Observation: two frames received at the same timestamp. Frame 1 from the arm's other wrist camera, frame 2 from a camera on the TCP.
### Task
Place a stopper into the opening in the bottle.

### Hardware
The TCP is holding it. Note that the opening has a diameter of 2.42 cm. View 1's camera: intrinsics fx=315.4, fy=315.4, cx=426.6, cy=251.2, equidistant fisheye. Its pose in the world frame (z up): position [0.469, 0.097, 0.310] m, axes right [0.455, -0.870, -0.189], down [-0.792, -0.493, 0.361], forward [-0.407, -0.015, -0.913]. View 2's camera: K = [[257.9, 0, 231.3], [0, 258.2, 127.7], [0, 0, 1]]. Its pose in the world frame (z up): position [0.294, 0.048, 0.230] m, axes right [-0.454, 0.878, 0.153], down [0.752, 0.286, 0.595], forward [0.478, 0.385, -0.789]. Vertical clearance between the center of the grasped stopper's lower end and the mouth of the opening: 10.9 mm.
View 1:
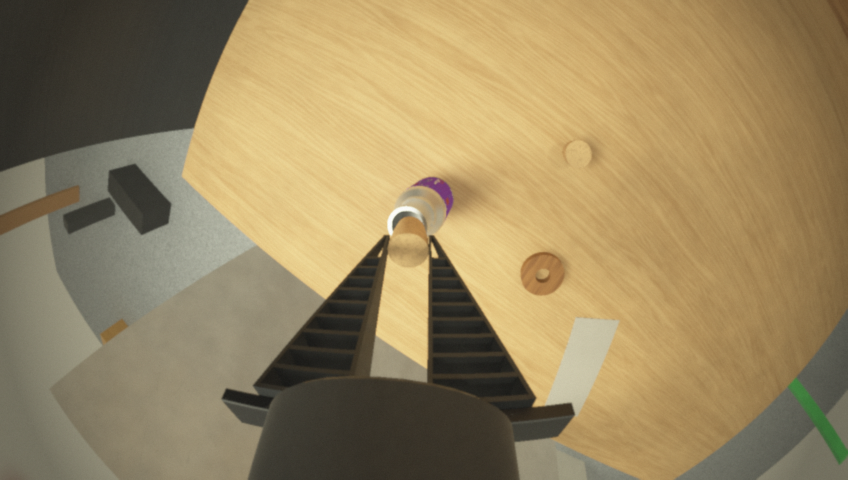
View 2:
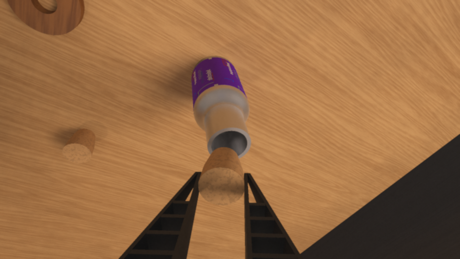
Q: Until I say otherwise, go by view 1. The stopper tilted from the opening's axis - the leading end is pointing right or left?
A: left

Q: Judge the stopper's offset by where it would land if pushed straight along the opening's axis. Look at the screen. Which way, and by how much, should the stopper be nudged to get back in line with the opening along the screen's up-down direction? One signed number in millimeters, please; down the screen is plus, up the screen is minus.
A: +2.2 mm

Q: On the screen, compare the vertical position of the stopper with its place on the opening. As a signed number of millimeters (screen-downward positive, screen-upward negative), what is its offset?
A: -2.2 mm

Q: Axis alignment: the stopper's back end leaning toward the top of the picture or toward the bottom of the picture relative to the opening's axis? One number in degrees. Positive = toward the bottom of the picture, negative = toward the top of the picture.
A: 12

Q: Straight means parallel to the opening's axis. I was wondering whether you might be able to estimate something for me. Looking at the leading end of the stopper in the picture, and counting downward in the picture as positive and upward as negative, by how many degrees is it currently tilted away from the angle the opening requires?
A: -12°
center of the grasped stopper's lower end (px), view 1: (410, 228)
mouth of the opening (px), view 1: (407, 226)
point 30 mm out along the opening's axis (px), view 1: (395, 240)
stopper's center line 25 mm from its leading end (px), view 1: (408, 248)
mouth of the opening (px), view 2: (229, 145)
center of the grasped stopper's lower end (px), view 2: (224, 159)
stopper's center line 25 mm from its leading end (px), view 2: (221, 184)
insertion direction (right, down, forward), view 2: [-0.15, -0.59, 0.79]
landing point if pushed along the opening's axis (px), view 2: (222, 148)
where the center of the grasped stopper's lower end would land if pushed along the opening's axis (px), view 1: (414, 224)

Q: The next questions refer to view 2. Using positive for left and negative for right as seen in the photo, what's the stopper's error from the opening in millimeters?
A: +5.3 mm

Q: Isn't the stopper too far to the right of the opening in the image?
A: No
